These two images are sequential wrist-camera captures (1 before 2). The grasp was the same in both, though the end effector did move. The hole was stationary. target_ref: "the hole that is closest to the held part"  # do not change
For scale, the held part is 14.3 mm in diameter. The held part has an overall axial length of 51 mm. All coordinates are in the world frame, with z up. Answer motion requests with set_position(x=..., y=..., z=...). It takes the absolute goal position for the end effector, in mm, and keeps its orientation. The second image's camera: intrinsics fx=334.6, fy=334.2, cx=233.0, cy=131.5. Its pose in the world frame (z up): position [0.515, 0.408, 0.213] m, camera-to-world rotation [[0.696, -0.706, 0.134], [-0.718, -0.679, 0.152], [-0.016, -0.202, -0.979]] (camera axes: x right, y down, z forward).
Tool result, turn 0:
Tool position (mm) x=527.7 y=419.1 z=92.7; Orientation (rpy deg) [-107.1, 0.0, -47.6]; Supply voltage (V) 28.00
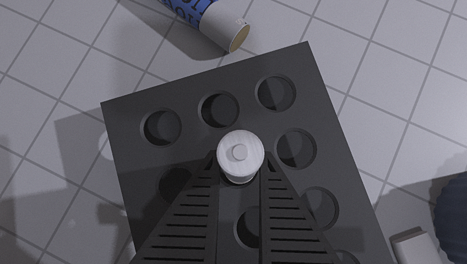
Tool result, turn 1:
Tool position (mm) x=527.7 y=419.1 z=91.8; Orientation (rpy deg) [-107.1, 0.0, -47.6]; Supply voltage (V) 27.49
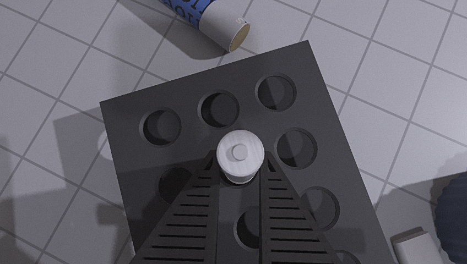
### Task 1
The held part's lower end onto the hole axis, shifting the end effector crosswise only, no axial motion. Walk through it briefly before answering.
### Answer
Now at x=527.7 y=419.1 z=91.8
Move by x=-0.7 y=1.4 z=0.0
x: 527.7 - 0.7 = 527.0
y: 419.1 + 1.4 = 420.5
z: 91.8 + 0.0 = 91.8
Answer: set_position(x=527.0, y=420.5, z=91.8)
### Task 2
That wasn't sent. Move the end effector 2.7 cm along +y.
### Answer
set_position(x=527.7, y=446.1, z=91.8)
